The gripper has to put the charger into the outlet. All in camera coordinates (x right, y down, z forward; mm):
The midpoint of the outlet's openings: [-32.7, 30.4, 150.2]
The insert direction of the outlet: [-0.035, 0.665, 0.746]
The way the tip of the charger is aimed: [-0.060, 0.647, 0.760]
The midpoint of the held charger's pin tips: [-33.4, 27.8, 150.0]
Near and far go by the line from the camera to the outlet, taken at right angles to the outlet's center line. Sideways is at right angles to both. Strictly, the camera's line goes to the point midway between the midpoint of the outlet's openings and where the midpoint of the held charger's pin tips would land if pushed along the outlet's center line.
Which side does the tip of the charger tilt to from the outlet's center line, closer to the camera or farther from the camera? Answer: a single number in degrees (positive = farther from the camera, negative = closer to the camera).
2

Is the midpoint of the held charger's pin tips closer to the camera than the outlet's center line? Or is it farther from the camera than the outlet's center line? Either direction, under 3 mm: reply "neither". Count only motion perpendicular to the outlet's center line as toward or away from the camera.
neither

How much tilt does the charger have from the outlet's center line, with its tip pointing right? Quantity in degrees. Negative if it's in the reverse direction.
-1
